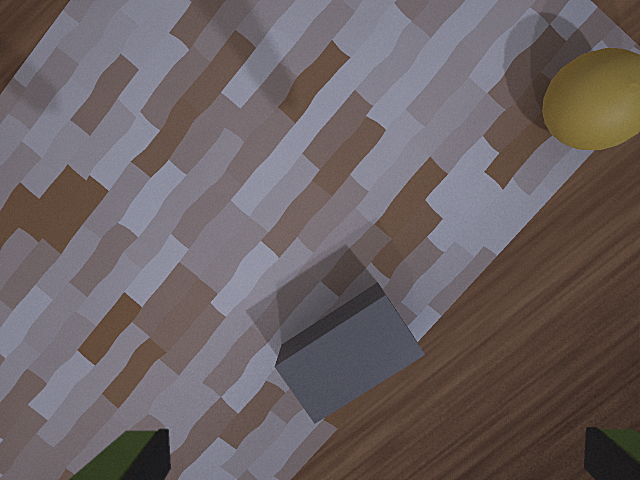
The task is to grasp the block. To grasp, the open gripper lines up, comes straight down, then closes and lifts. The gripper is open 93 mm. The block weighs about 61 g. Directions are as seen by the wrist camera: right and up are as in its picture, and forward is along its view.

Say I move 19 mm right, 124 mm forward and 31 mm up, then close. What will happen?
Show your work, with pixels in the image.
Open fingertips: [290, 271] and [466, 269]
Their height above the table: 7 mm
Way in: clear.
Between the pads: nothing. They close 3 mm to the side of it.
Answer: The fingers miss it, and close on air.
